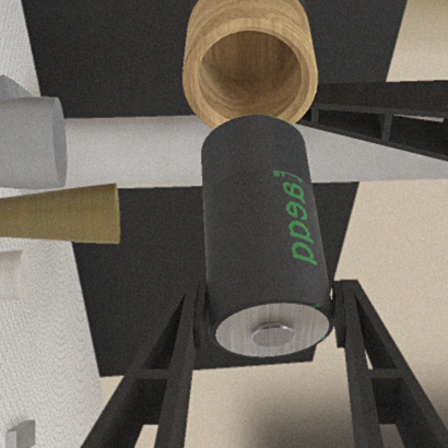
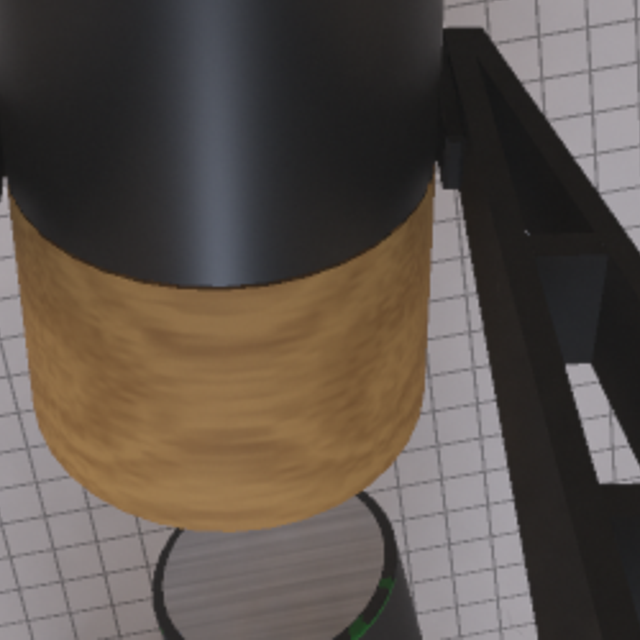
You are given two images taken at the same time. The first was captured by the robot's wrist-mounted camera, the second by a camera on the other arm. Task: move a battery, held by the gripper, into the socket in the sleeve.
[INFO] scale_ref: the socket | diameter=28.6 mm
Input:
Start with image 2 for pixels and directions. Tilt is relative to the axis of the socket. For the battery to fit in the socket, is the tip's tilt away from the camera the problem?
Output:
Yes
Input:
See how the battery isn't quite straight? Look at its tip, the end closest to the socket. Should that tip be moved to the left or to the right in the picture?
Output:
Right
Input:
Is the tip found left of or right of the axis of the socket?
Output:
Right
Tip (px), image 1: (253, 151)
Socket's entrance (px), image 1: (250, 83)
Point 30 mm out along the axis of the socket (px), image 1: (252, 146)
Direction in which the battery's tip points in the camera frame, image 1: [-0.10, -0.82, 0.57]
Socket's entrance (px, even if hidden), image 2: (228, 375)
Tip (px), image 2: (272, 564)
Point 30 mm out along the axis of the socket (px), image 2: (235, 586)
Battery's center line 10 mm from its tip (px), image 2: (293, 630)
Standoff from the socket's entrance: 26.6 mm
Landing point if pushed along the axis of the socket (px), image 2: (269, 375)
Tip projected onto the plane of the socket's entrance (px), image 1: (251, 95)
